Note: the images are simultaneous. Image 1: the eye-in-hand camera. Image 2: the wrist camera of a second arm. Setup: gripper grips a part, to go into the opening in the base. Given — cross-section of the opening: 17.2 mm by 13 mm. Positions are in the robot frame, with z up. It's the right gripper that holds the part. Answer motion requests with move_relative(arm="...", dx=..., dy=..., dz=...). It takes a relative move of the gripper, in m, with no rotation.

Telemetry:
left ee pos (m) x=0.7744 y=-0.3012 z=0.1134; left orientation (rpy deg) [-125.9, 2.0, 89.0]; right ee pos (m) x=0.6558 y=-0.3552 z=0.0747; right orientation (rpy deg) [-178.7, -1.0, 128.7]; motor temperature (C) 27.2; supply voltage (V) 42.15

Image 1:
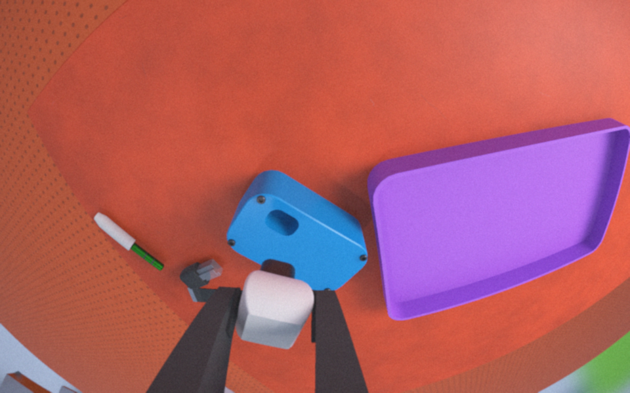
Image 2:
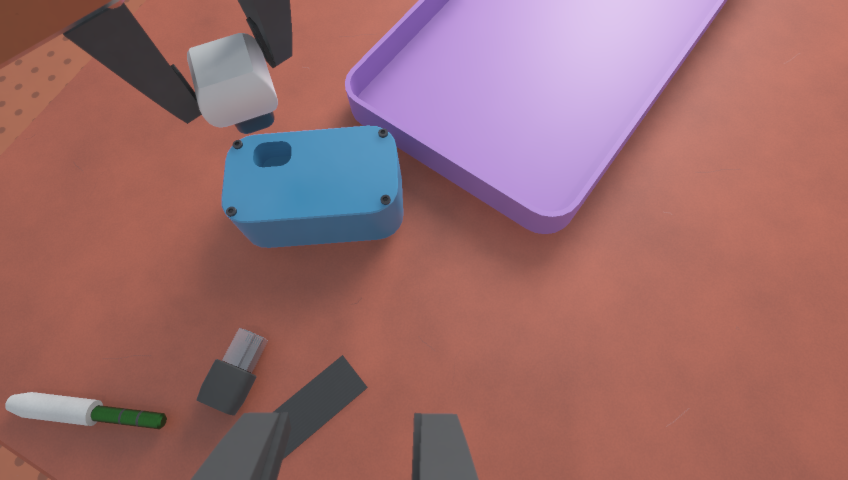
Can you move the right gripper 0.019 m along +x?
move_relative(arm="right", dx=0.0190, dy=0.0000, dz=0.0000)
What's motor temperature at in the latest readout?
27.2 C
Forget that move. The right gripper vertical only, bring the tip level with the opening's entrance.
move_relative(arm="right", dx=0.0000, dy=0.0000, dz=-0.0294)
